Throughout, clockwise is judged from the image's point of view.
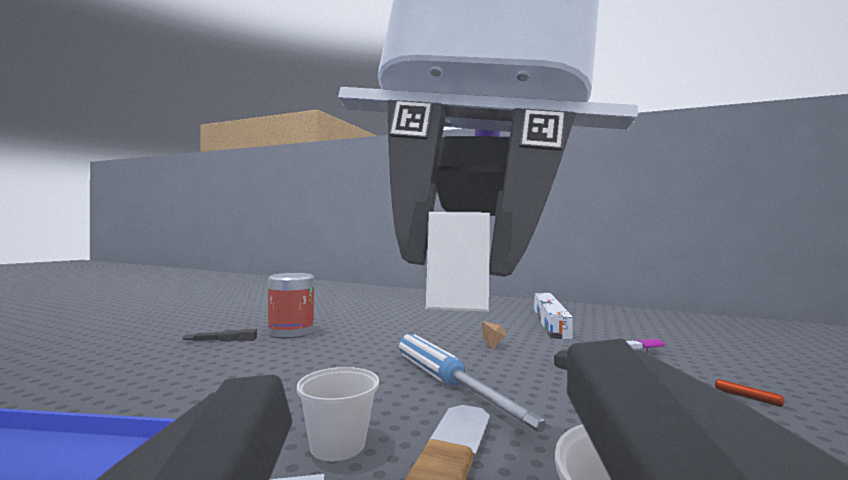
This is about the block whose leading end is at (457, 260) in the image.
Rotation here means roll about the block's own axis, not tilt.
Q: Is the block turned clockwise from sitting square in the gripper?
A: no
